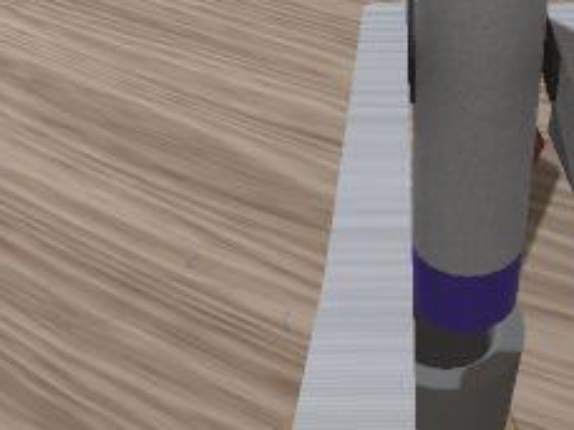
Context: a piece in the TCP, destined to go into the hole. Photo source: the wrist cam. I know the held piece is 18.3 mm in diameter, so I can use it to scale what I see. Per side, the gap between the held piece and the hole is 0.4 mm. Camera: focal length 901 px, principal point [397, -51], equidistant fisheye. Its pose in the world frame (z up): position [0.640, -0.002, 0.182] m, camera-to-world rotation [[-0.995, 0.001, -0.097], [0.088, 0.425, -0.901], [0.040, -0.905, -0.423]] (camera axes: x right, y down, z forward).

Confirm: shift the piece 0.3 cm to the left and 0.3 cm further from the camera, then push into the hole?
Not yet. Tilt the piece's back end 2 degrees to the right, pivoting on its bottom. Then make that move, and slide it straight in.

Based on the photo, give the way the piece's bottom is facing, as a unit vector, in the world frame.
[-0.04, 0.01, -1.00]

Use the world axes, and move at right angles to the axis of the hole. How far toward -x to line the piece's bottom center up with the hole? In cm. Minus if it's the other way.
-0.2

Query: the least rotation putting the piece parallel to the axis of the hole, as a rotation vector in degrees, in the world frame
[-1, -2, 0]

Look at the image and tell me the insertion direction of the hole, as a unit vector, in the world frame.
[0.00, 0.00, -1.00]

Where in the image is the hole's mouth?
[444, 325]

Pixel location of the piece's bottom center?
[464, 294]

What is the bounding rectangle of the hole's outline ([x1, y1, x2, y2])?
[392, 289, 495, 365]

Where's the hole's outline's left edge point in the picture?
[392, 319]

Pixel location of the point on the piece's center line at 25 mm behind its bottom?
[471, 184]

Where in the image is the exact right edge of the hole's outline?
[495, 331]

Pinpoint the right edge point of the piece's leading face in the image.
[516, 297]

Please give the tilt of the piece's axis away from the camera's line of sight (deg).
44

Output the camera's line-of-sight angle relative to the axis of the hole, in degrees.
41

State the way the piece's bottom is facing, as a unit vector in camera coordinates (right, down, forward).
[0.00, 0.91, 0.42]

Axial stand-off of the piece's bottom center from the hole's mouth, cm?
1.2 cm

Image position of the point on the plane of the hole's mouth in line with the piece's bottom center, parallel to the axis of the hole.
[458, 338]

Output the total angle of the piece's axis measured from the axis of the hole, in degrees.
2
